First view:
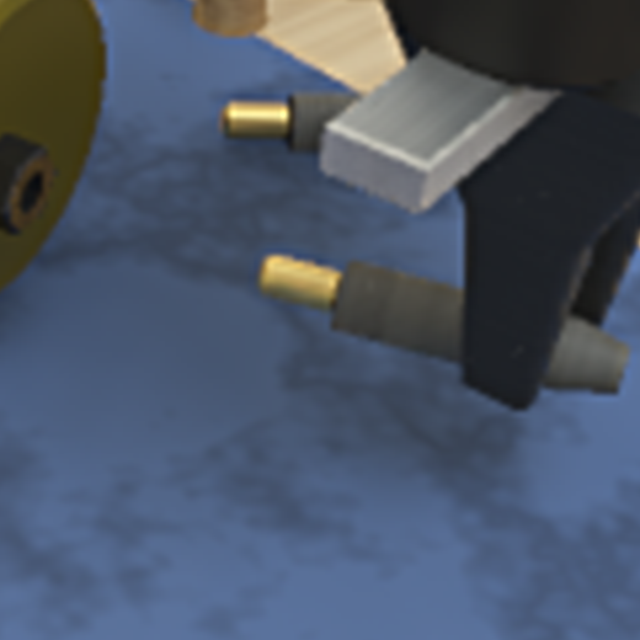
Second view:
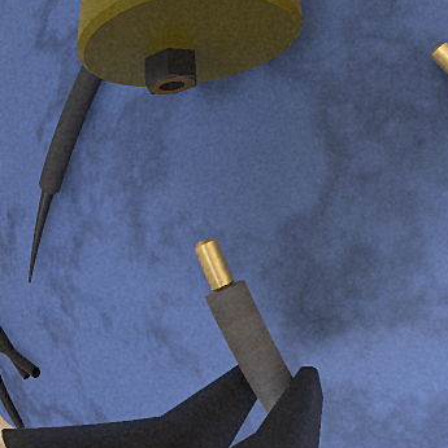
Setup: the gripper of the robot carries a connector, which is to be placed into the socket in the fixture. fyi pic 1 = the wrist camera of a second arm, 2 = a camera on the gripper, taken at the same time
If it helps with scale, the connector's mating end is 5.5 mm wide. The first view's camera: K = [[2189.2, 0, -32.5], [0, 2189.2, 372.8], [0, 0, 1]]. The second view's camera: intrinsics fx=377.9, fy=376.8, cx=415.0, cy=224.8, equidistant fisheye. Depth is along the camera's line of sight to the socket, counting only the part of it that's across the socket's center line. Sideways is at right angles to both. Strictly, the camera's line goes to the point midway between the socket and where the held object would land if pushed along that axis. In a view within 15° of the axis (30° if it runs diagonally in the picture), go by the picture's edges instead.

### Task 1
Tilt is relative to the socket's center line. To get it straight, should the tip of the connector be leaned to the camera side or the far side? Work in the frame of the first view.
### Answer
Lean it 9° to the far side.
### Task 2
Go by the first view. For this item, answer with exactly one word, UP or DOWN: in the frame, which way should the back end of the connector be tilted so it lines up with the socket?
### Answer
DOWN
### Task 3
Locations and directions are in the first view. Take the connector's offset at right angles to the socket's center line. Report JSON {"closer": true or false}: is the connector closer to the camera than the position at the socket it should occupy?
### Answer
{"closer": false}
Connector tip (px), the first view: x=261, y=273
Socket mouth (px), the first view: x=31, y=192
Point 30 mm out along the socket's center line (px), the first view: x=221, y=270
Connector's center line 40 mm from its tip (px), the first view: x=563, y=354
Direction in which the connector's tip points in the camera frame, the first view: [-0.92, -0.27, 0.28]
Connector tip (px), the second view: x=204, y=240
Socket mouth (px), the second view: x=172, y=86
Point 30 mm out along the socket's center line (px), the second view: x=189, y=221
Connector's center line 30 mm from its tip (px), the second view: x=262, y=365
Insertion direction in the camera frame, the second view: [-0.16, -0.98, -0.13]
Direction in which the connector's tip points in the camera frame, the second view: [-0.36, -0.93, -0.13]
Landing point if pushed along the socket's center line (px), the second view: x=182, y=82
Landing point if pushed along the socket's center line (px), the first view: x=42, y=183
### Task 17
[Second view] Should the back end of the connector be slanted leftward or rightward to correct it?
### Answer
It should be slanted leftward.
